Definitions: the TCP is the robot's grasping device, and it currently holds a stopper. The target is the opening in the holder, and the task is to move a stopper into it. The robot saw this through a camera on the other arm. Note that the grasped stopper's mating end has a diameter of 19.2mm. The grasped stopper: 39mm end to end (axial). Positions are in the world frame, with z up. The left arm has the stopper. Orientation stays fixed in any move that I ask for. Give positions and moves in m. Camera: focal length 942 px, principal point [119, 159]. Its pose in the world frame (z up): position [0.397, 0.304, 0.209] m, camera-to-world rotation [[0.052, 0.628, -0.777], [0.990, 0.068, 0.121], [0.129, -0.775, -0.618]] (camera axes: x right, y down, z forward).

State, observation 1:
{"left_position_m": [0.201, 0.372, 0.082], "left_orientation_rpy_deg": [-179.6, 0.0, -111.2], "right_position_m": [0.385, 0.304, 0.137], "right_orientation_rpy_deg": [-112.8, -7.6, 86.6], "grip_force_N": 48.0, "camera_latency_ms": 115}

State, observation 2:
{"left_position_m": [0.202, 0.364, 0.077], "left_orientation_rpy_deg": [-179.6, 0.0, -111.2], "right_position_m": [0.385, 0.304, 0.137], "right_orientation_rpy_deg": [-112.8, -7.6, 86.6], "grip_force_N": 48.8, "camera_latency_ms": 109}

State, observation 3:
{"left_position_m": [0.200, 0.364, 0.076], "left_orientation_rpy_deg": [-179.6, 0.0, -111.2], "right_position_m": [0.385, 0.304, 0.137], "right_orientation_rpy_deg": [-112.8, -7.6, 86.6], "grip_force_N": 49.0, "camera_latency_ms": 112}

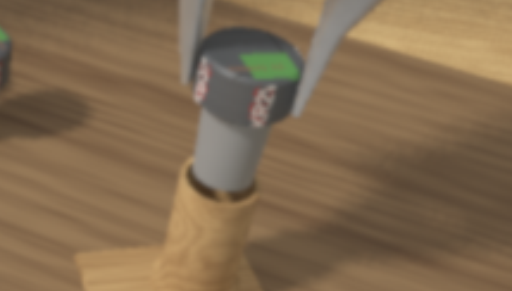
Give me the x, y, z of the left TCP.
[0.200, 0.364, 0.076]
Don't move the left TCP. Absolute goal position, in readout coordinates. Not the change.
[0.200, 0.364, 0.076]
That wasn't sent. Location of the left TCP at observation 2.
[0.202, 0.364, 0.077]
